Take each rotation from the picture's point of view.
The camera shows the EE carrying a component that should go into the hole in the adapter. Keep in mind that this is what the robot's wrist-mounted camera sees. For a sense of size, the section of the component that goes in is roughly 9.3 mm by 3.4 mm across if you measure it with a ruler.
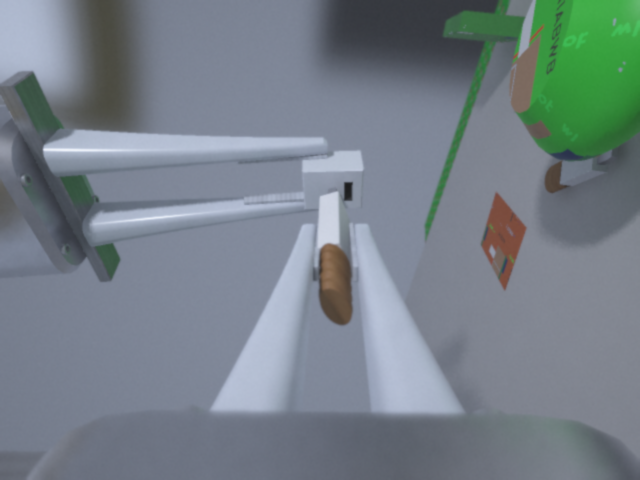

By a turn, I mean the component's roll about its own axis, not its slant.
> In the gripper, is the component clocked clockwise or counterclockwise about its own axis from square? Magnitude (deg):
Counterclockwise, 18 degrees

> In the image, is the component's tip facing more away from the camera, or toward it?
Away

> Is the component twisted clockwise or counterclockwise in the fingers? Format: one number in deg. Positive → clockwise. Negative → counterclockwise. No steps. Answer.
-18
